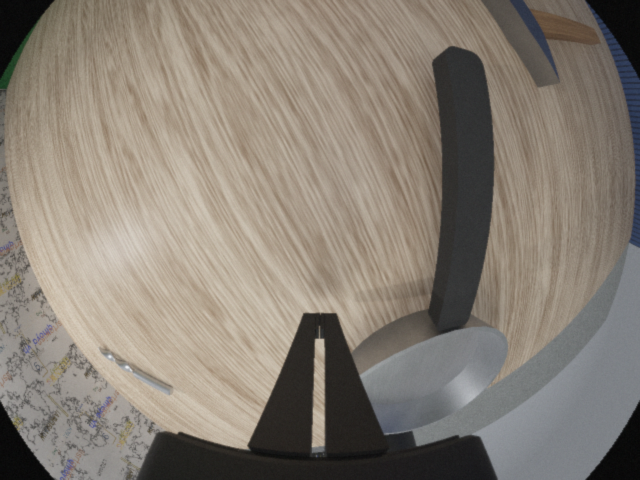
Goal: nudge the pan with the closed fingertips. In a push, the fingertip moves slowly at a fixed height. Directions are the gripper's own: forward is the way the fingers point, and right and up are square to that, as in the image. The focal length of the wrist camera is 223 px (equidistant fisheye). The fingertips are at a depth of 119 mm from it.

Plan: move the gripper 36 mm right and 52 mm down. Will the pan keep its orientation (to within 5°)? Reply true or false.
false

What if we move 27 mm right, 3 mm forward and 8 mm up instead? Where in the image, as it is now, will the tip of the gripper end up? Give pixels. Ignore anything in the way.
(368, 301)
